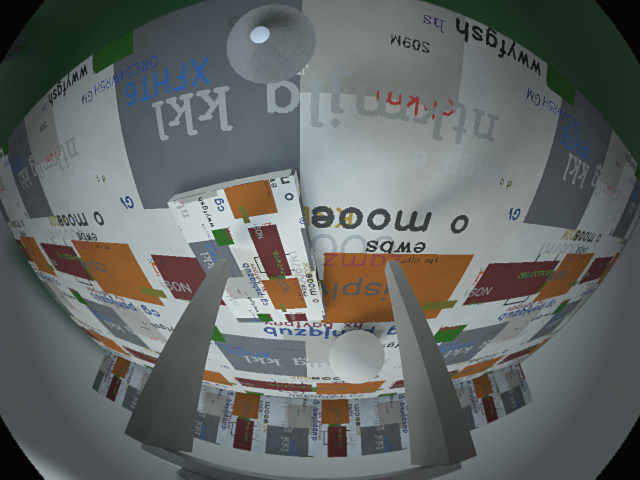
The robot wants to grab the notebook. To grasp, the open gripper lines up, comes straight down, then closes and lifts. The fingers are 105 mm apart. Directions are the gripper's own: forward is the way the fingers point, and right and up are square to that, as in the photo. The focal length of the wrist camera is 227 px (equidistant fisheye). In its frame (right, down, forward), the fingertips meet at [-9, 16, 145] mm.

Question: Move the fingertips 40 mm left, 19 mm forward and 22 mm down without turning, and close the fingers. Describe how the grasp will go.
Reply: It's held firmly, and lifts cleanly.

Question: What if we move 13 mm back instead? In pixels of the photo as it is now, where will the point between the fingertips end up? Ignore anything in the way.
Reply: [305, 281]
